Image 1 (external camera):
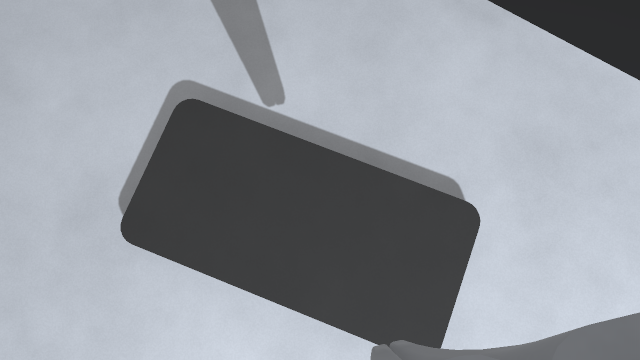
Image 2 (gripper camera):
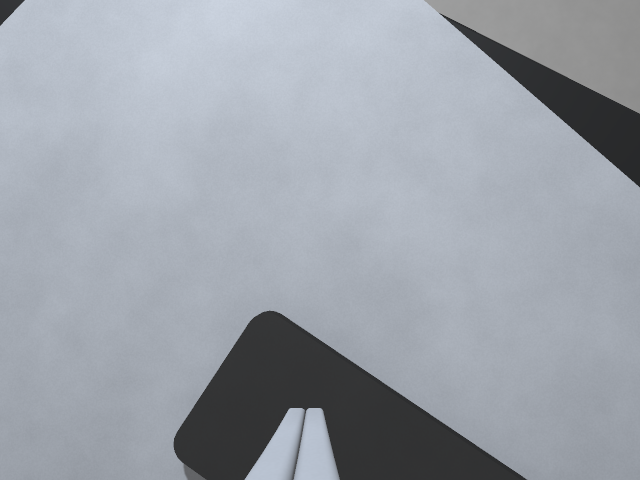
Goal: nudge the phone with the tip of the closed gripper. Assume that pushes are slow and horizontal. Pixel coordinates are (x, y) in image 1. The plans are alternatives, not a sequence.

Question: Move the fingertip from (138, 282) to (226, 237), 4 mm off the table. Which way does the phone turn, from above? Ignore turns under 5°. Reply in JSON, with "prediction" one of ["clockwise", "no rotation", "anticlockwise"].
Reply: {"prediction": "clockwise"}

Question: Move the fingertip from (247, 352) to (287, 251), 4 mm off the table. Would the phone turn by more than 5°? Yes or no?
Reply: No

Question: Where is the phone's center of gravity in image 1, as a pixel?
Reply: (301, 223)

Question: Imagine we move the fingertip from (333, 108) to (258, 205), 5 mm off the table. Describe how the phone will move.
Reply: It slides, and turns counterclockwise by about 25° (seen from above).

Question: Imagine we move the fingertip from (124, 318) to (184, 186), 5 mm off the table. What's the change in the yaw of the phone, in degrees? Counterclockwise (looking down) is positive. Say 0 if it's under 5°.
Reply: -20

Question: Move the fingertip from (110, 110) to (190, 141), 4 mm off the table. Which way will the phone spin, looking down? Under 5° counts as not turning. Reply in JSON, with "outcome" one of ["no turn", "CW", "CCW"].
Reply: {"outcome": "no turn"}

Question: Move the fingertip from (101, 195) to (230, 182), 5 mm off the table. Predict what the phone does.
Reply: It slides, and turns clockwise by about 10° (seen from above).

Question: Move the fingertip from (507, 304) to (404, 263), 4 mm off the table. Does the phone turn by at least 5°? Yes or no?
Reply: No

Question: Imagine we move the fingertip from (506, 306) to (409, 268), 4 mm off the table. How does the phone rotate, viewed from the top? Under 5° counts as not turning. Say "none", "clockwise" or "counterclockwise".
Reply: none

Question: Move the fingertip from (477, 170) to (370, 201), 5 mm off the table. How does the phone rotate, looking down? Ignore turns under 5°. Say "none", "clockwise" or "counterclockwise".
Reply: clockwise
